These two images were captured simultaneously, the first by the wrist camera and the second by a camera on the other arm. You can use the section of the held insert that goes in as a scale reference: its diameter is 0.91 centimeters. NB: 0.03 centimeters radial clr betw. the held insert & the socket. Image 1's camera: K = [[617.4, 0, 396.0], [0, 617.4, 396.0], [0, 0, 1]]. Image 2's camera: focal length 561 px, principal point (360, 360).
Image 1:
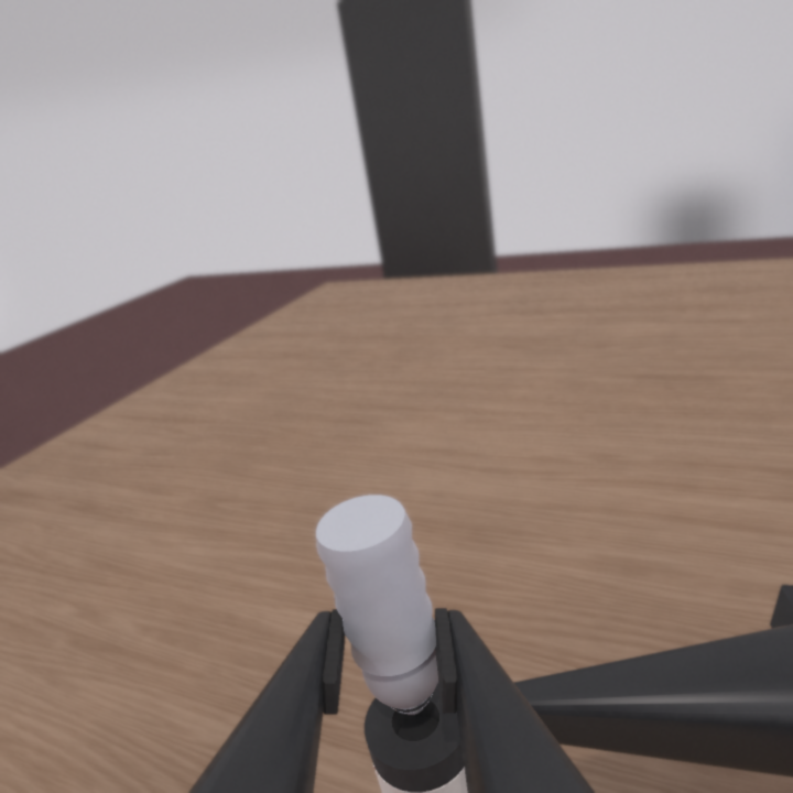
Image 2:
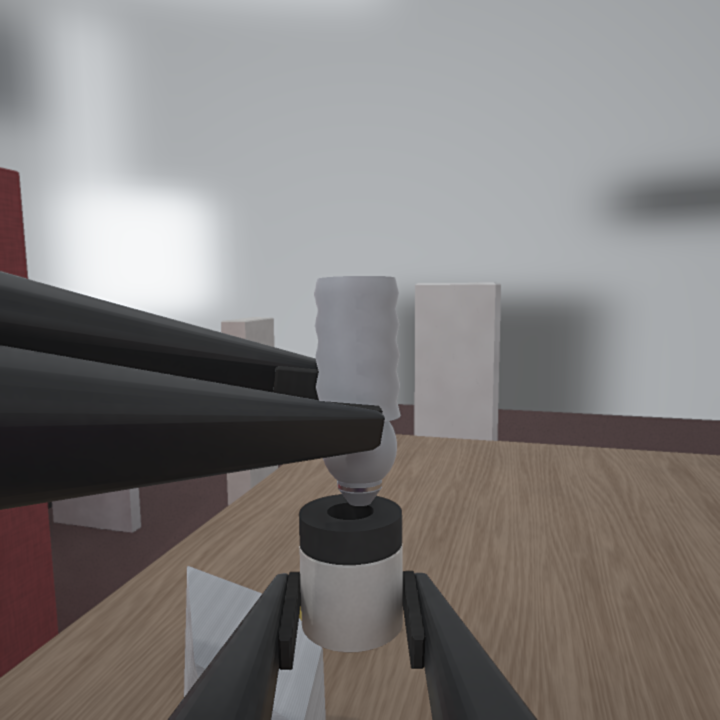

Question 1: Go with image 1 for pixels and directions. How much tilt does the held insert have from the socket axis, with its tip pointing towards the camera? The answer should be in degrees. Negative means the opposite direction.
0
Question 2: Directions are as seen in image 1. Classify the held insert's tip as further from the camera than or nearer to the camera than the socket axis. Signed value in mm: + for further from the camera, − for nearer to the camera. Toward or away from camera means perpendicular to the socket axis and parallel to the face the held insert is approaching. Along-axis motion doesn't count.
2.0
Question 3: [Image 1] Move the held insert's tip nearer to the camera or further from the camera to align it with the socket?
Nearer
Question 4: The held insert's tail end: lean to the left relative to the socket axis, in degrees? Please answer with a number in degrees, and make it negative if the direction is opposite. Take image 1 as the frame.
1
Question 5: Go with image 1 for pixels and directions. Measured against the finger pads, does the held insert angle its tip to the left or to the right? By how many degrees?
Right, 12°
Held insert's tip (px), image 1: (413, 704)
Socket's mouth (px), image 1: (415, 718)
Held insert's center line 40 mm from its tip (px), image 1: (367, 545)
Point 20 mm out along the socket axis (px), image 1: (396, 644)
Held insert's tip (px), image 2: (360, 502)
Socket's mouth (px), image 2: (350, 510)
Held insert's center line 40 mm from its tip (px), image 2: (356, 304)
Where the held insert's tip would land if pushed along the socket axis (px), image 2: (360, 510)
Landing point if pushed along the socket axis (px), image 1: (414, 709)
